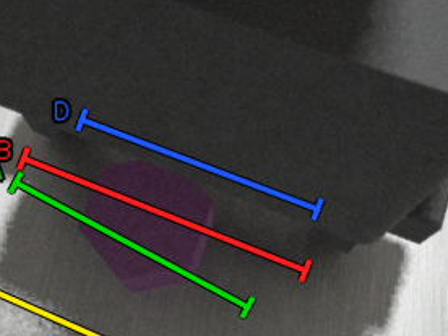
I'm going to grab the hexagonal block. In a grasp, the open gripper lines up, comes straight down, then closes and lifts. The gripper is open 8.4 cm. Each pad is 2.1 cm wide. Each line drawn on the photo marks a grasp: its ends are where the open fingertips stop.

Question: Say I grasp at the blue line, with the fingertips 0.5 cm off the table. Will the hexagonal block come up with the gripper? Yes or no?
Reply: No
